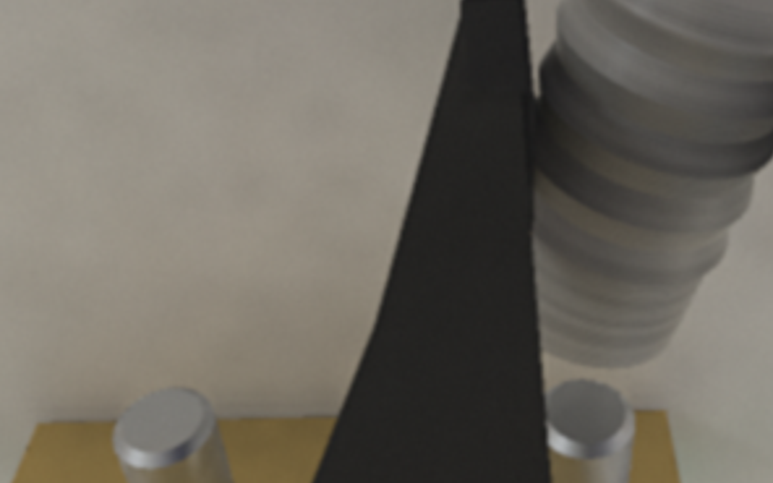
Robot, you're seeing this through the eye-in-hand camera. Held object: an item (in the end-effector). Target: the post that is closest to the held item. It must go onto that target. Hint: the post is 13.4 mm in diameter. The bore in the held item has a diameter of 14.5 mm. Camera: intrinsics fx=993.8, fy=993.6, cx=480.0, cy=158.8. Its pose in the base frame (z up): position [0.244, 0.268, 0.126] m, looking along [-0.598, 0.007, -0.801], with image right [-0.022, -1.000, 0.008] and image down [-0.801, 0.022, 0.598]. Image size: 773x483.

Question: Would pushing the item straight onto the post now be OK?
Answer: No. Tilt the item's rear end 14 degrees left, pivoting on its leading end. Shift the item 1.4 mm right and 4.3 mm towards the camera. Then guide it straight on.
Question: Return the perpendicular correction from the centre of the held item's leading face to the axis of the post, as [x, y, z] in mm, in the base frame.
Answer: [0.0, -0.8, 4.5]
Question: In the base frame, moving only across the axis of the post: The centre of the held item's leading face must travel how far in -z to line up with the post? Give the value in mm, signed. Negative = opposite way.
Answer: -4.5
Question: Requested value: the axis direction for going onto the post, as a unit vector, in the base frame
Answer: [-1.00, 0.00, 0.00]
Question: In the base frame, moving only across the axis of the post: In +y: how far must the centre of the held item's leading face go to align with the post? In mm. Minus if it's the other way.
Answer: -0.8
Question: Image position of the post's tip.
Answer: (585, 410)
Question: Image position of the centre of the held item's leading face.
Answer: (581, 292)
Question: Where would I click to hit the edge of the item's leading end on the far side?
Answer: (585, 230)
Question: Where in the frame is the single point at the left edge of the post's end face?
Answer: (545, 407)
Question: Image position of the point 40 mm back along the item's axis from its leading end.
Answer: (690, 20)
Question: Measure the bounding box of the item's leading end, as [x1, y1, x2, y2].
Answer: [485, 226, 677, 370]
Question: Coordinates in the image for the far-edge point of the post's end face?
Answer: (587, 380)
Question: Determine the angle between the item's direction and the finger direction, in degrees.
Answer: 90 degrees
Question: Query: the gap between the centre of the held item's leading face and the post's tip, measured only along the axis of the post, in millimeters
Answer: 17.6 mm
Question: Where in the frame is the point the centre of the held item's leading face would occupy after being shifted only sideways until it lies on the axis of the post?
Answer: (591, 318)
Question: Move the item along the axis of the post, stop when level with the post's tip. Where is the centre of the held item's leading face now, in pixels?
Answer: (576, 384)
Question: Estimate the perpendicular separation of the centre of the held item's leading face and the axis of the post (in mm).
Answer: 4.6 mm
